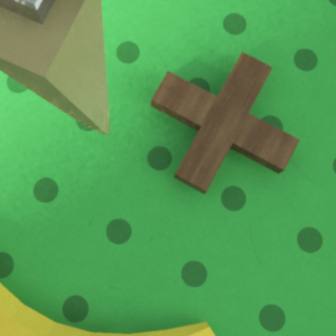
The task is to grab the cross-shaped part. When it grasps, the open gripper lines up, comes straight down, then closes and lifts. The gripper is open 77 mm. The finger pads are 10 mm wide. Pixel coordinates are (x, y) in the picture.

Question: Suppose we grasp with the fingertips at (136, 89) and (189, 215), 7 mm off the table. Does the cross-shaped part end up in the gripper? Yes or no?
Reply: No
